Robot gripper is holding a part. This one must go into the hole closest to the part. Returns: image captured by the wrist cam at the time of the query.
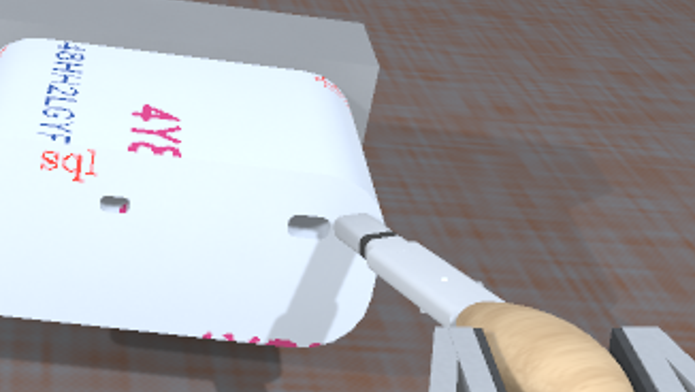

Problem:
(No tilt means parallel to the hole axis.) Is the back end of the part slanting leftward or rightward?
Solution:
It slants rightward.
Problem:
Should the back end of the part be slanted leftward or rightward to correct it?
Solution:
It should be slanted leftward.
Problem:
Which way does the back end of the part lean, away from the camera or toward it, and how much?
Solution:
Toward the camera, 8 degrees.
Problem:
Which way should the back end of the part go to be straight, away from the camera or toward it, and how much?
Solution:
Away from the camera, 8 degrees.
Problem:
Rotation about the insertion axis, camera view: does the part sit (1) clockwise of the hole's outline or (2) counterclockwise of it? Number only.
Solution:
2
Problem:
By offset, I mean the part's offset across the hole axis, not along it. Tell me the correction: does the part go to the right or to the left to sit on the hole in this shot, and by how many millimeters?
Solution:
To the left, 6.6 millimeters
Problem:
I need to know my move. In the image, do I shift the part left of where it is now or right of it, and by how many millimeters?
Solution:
Left of it, 6.6 mm
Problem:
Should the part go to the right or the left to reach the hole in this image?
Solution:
The left
